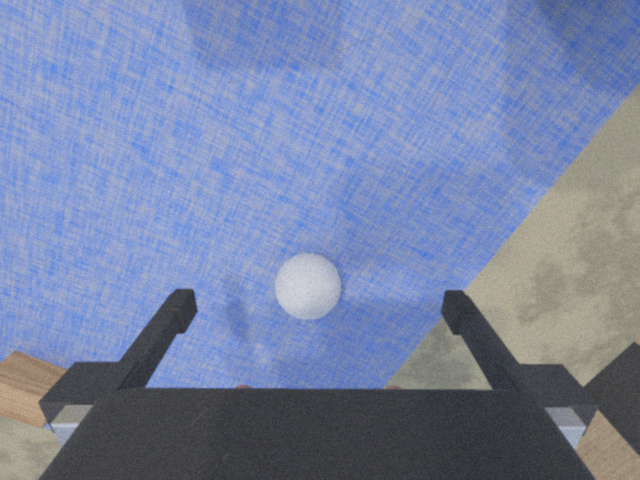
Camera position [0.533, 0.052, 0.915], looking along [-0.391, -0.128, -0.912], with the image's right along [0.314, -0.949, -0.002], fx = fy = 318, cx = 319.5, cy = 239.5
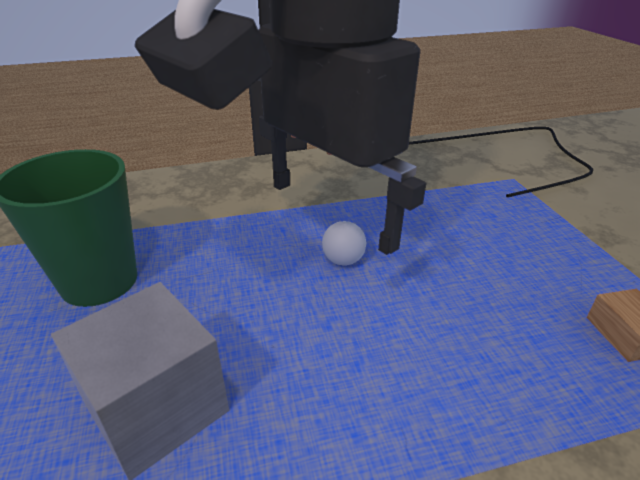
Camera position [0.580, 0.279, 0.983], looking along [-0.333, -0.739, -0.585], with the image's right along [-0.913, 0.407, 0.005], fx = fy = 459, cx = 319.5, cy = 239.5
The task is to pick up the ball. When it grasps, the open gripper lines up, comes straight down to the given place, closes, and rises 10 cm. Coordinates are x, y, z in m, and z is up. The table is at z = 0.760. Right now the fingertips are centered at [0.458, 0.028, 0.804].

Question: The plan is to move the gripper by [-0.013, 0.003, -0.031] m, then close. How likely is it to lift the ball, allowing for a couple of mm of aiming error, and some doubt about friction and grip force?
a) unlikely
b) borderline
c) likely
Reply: c

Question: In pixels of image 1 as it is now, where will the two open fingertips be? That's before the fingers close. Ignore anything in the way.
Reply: [207, 282] and [404, 283]

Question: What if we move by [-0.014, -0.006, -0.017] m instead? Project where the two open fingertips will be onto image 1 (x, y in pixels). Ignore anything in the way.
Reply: [217, 306] and [428, 307]

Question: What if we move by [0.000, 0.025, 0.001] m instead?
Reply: [133, 285] and [387, 286]

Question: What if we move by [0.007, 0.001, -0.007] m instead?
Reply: [203, 277] and [441, 278]

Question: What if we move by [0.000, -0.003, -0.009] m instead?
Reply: [210, 289] and [441, 291]

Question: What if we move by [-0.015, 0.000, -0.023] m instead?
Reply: [207, 297] and [412, 299]
